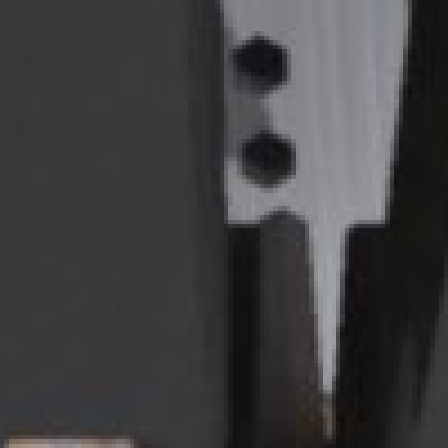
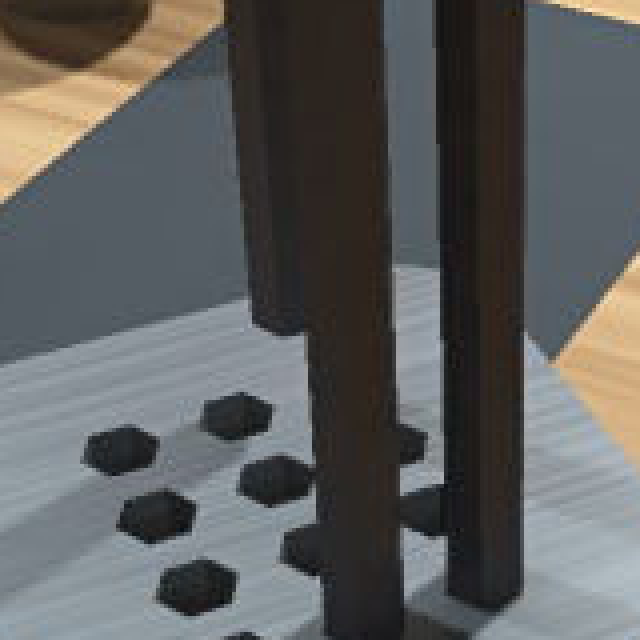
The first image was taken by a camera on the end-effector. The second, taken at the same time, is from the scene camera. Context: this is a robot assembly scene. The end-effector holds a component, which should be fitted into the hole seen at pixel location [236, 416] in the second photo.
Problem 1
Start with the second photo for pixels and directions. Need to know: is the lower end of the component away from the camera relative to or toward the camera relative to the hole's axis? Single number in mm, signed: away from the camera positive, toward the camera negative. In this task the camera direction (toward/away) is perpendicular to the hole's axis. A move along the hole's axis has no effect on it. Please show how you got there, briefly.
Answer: The second photo: tip at (290, 319), hole at (236, 416)
The first photo: tip at (281, 235), hole at (267, 160)
Let g be the gap along the axis, d the offset away from the second photo's camera, and s the offset to the right in the second photo
s ≈ 5.5 mm
In the second photo it looks 8.2 mm out along the axis: 0.78 g + 0.62 d - 0.01 s = 8.2
In the first photo it looks 1.9 mm across the axis (right is positive): 0.98 d - 0.2 s = 1.9
Solving: g = 8.2 mm, d = 3.1 mm
So: 3.1
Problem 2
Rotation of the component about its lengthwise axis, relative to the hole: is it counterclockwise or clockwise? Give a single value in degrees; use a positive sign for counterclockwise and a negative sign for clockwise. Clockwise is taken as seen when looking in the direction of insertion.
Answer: -5
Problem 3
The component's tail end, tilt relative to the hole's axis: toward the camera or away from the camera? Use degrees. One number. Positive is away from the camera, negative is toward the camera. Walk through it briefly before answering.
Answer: Tip at (290, 319)
30 mm back along its center line: (266, 19)
If it were straight, that would be at (270, 23)
The difference has a component of 4.9 px away from the camera
At about 5.96 px/mm, that's 4.9 / 5.96 = 0.8 mm
Its tail end leans asin(0.8 / 30) = 2° that way, so its tip points toward the camera
So: 2
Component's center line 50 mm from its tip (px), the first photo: (291, 414)
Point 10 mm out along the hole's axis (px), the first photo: (266, 188)
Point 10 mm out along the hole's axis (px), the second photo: (228, 327)
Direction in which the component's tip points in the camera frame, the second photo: [-0.01, 0.83, 0.56]
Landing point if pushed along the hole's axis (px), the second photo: (295, 390)
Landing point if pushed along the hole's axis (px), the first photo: (281, 211)
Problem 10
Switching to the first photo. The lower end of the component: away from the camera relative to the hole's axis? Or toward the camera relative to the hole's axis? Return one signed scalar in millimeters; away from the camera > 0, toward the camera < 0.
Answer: 6.0
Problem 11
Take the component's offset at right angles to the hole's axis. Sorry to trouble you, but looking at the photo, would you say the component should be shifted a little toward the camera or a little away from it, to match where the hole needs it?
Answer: toward
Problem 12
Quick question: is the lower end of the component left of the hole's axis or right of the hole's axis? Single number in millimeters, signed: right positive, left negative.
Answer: 1.9
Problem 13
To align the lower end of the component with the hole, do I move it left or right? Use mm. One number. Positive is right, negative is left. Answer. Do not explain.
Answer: -1.9
